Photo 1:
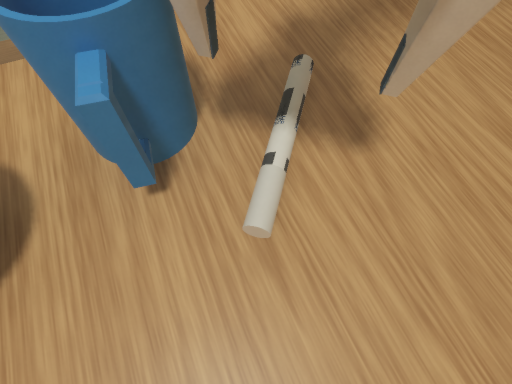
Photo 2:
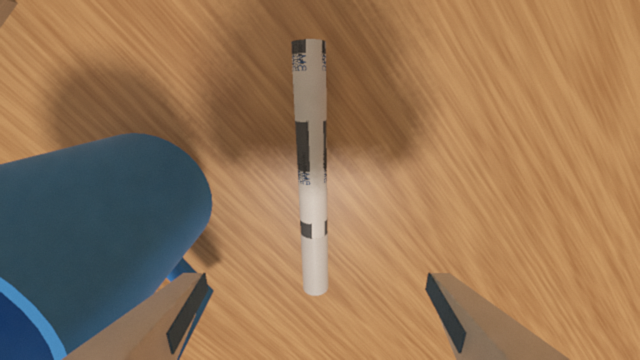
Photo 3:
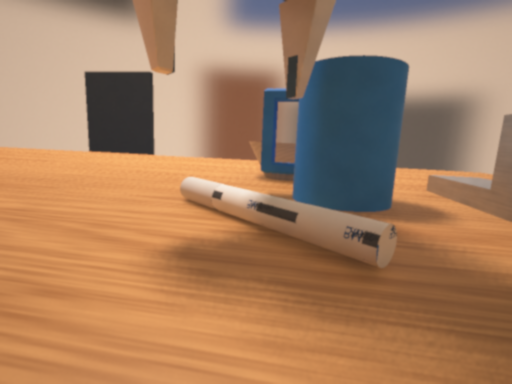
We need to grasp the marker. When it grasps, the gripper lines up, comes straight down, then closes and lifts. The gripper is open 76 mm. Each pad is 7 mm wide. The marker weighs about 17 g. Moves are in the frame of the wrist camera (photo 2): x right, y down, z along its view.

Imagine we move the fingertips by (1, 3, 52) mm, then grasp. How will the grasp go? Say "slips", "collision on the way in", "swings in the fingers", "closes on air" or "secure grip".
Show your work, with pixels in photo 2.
Open fingertips: (249, 249) and (389, 249)
Their height above the table: 22 mm
Way in: clear.
Between the pads: nothing. They close 6 mm short of it.
Answer: closes on air

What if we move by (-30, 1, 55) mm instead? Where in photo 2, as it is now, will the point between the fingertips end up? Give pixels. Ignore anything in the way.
(264, 244)

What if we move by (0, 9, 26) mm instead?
(317, 279)

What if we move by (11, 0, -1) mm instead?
(349, 281)

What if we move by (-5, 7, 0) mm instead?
(302, 302)

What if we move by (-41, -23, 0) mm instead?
(199, 215)
